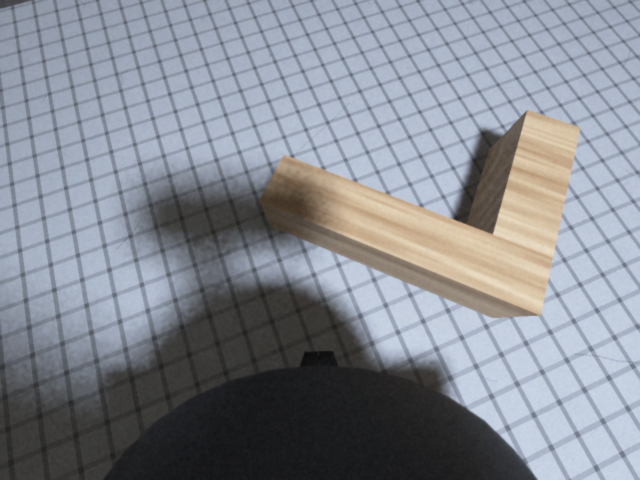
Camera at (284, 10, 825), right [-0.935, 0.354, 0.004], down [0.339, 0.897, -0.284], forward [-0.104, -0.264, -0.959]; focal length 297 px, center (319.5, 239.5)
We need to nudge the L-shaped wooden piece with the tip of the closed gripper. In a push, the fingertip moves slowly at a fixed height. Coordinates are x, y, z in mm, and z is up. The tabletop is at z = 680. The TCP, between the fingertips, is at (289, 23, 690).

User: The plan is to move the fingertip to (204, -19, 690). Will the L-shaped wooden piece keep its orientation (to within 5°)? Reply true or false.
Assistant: true

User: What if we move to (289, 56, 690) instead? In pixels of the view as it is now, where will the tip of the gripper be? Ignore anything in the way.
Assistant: (348, 446)
